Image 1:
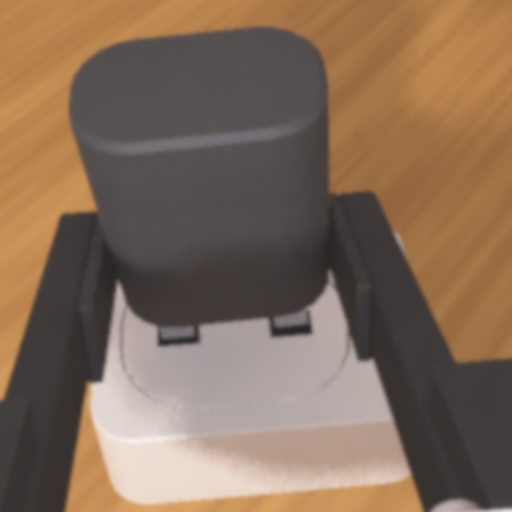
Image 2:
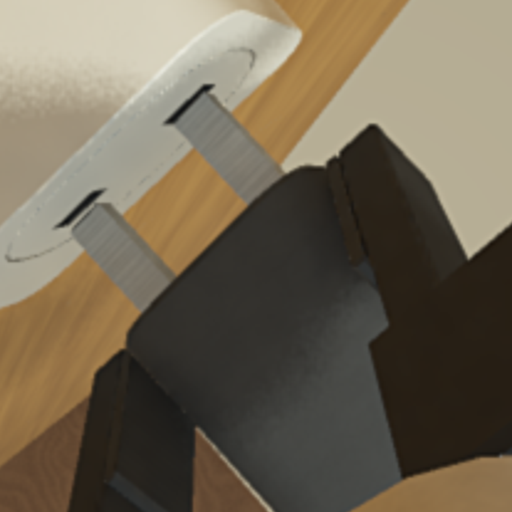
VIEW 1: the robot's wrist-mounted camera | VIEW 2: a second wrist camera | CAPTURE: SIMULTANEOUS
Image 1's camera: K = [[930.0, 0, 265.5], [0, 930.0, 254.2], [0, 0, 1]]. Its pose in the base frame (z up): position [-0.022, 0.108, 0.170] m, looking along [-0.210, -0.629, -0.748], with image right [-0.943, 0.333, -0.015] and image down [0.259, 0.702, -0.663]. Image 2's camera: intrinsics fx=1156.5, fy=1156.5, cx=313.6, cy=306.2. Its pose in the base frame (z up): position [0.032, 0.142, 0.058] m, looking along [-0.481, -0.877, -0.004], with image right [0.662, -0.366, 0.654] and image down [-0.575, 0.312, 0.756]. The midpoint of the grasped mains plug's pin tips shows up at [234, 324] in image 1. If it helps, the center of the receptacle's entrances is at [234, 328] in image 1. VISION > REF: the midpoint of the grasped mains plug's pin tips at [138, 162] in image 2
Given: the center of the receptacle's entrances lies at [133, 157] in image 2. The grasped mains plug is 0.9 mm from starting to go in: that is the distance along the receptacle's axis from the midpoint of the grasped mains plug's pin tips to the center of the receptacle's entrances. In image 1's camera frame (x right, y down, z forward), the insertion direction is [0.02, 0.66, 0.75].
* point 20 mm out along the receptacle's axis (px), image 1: [230, 261]
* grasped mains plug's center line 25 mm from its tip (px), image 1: [222, 244]
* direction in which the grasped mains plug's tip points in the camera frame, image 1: [0.06, 0.61, 0.79]
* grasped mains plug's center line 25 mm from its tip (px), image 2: [257, 291]
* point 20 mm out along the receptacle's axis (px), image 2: [226, 264]
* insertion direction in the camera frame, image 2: [-0.65, -0.76, 0.00]
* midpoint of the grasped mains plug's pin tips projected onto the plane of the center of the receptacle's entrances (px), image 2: [134, 157]
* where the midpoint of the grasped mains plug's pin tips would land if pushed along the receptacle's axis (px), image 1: [234, 326]
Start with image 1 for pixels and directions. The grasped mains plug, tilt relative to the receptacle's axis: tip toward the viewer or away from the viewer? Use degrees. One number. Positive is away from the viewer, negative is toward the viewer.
+3.6
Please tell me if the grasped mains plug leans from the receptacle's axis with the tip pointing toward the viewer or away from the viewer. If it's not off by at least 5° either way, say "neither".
neither
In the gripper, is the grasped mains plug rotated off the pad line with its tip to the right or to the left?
right
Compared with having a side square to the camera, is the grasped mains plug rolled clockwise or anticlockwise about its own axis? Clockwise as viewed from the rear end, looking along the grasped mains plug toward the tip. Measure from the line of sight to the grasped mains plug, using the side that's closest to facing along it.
clockwise
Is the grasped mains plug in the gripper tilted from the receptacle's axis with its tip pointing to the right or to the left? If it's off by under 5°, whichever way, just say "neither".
neither
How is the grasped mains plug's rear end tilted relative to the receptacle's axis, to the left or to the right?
left
